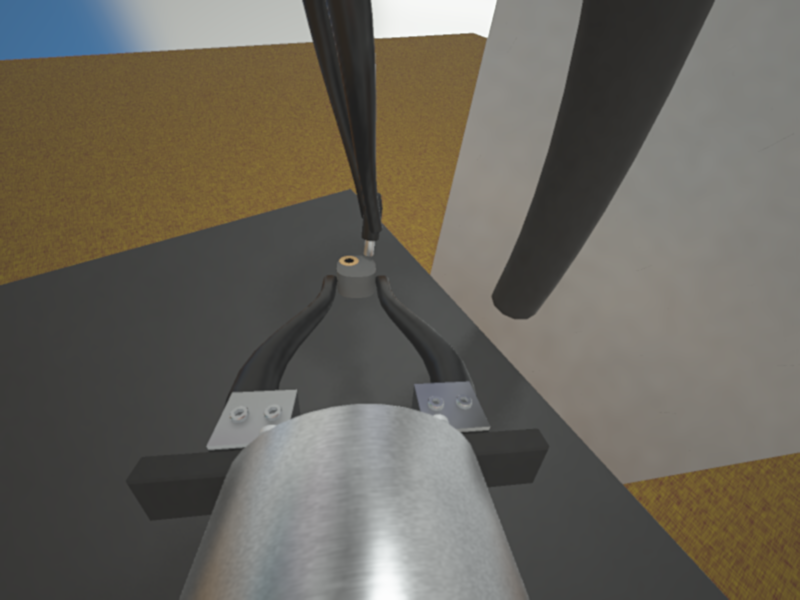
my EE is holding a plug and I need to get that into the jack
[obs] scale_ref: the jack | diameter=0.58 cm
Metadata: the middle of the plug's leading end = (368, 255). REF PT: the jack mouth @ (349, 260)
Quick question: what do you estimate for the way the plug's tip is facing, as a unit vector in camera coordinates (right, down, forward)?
[-0.15, 0.80, 0.58]
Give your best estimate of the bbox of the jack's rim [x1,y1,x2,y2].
[343, 258, 354, 263]
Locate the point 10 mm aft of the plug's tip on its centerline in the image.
(370, 239)
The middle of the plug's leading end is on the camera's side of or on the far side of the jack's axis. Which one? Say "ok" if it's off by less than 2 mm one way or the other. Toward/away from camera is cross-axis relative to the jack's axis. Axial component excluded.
Far side
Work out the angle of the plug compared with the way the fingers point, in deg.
16°
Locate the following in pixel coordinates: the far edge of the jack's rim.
(349, 258)
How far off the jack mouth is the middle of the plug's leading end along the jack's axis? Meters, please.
0.0017 m
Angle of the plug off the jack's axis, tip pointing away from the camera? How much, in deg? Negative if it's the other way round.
-1
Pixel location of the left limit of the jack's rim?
(343, 260)
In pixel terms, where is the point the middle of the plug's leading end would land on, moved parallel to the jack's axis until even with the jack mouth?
(368, 257)
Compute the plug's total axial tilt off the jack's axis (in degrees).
5°
